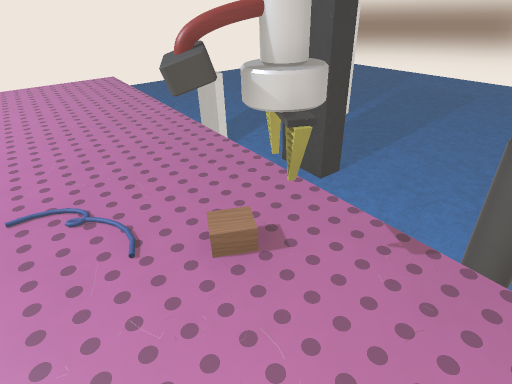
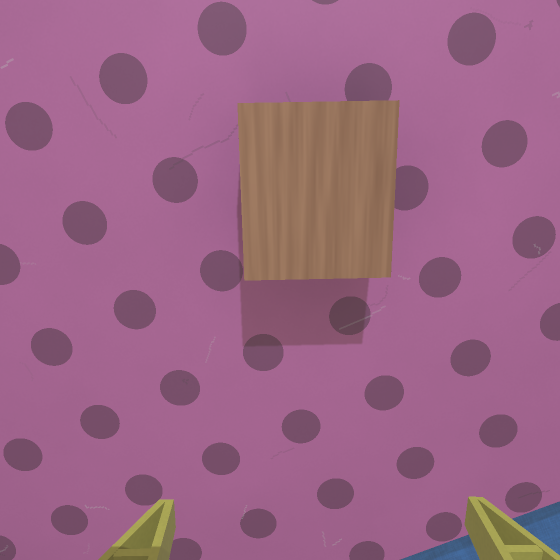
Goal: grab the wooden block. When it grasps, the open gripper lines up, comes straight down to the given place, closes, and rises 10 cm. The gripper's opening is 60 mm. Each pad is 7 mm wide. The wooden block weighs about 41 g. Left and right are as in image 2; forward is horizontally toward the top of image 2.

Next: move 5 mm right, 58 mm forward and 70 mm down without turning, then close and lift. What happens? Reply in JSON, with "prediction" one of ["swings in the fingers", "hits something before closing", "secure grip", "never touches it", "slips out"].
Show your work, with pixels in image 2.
Open fingertips: (220, 187) and (418, 187)
Their height above the table: 21 mm
Way in: clear.
The fingers overlap it by 10 mm from their tips.
Width at the pads: 43 mm
Once gripped, the pads press on it head-on.
Weight: about 41 g
Center of mass: (313, 188), 1 mm horizontally from the middle of where it's gripped
The pads can hold that.
Answer: {"prediction": "secure grip"}
